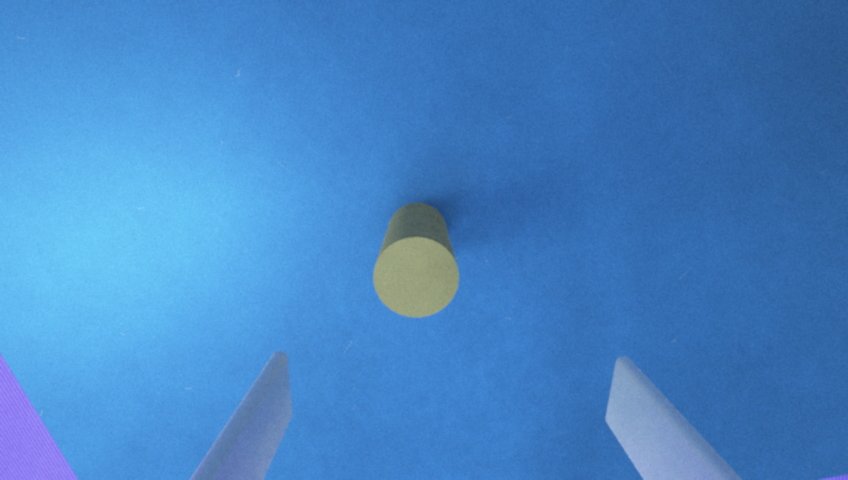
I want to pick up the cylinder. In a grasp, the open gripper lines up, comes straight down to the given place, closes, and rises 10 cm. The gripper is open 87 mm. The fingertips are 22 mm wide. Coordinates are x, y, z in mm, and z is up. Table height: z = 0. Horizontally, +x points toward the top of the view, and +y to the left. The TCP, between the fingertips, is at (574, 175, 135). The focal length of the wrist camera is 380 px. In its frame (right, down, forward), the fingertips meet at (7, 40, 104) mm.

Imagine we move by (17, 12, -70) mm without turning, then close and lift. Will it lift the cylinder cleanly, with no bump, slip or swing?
Yes

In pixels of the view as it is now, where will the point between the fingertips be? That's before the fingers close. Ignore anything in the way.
(412, 251)

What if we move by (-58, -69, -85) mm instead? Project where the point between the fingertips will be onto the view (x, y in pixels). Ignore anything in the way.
(566, 377)
